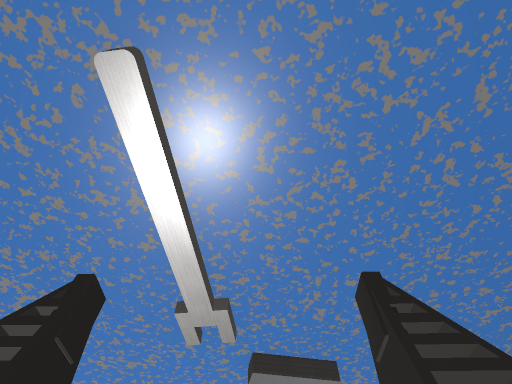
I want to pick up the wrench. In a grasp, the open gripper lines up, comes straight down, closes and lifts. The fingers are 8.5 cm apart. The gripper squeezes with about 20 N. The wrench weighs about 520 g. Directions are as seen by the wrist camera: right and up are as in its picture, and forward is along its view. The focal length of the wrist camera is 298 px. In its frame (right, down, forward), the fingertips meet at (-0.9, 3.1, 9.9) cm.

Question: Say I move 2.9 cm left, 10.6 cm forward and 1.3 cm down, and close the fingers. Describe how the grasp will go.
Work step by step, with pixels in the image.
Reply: Open fingertips: (139, 257) and (263, 255)
Their height above the table: 1.6 cm
Way in: clear.
Between the pads: nothing. They close 0.4 cm short of it.
Answer: The fingers miss it, and close on air.
